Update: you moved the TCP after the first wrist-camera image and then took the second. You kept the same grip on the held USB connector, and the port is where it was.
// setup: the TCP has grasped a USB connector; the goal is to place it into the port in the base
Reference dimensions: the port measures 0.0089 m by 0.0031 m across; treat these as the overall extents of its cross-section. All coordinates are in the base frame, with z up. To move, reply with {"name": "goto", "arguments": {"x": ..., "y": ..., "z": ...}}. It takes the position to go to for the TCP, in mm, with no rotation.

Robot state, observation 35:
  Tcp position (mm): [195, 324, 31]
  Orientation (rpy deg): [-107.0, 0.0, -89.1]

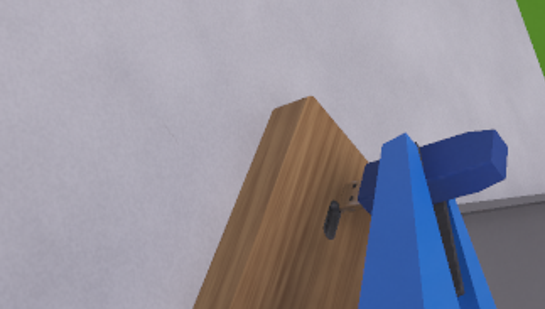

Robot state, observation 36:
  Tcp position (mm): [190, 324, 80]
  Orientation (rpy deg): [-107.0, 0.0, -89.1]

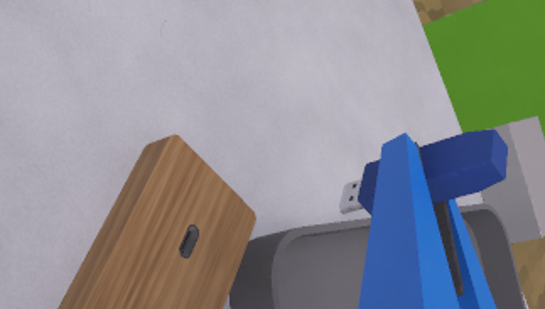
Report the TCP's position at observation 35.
[195, 324, 31]

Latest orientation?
[-107.0, 0.0, -89.1]

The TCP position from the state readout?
[190, 324, 80]

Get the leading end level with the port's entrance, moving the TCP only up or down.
{"name": "goto", "arguments": {"x": 190, "y": 324, "z": 29}}
